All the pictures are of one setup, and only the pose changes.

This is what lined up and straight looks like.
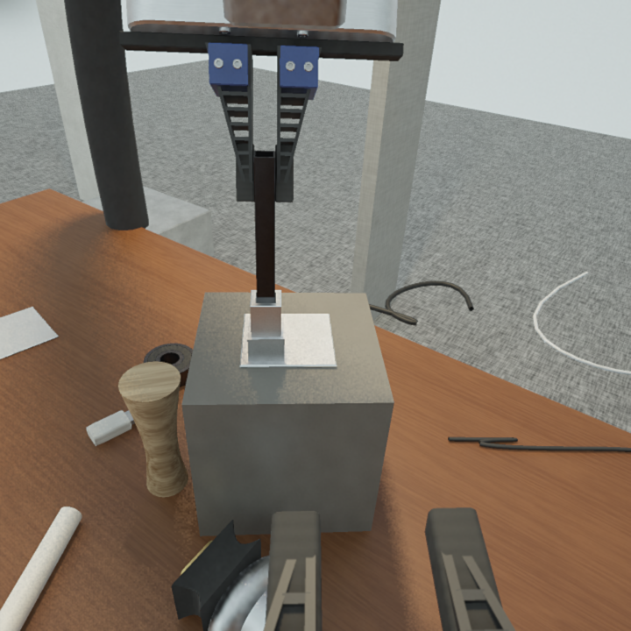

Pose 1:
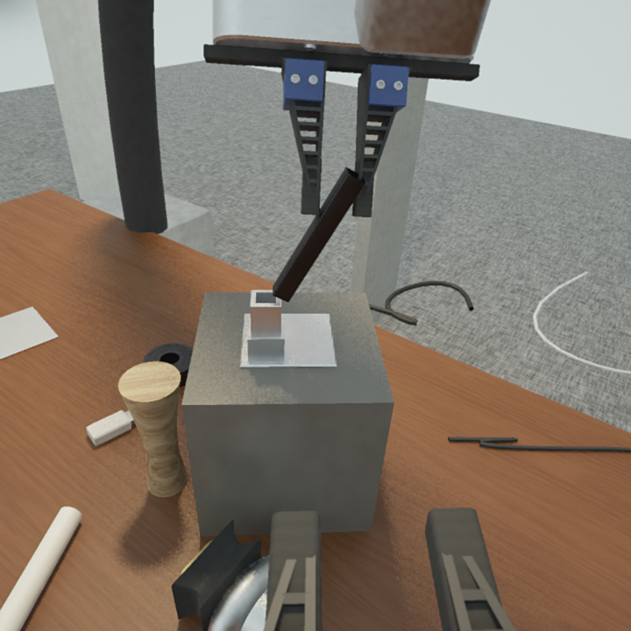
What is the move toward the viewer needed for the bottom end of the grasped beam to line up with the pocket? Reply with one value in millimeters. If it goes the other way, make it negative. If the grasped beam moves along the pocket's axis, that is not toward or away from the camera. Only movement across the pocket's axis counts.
-3

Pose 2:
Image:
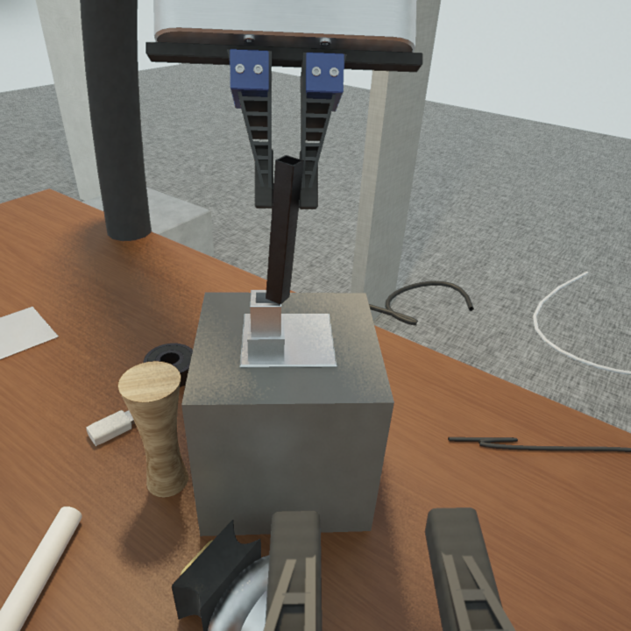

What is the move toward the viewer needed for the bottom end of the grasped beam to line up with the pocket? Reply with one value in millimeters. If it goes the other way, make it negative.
-4

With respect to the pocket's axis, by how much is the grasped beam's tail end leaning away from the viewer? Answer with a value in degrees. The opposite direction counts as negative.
-2

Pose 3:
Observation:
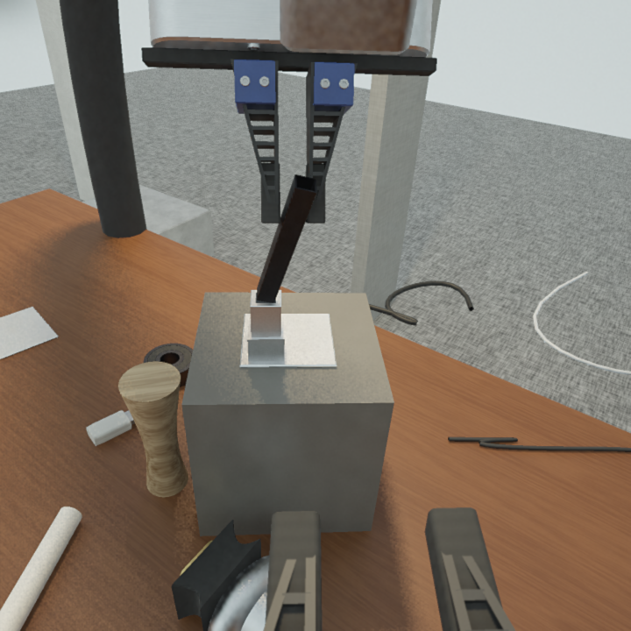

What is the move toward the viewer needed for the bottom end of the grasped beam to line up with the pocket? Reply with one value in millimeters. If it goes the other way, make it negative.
-2

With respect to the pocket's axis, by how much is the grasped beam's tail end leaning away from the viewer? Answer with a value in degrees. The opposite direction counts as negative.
-16

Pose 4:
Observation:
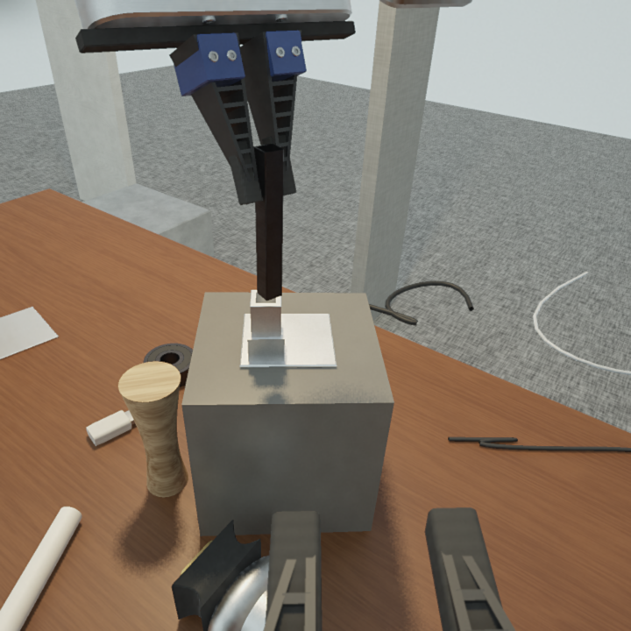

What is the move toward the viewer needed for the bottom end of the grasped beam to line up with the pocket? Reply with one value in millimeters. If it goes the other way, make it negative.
-11

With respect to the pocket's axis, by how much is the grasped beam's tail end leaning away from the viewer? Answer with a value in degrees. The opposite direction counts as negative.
0
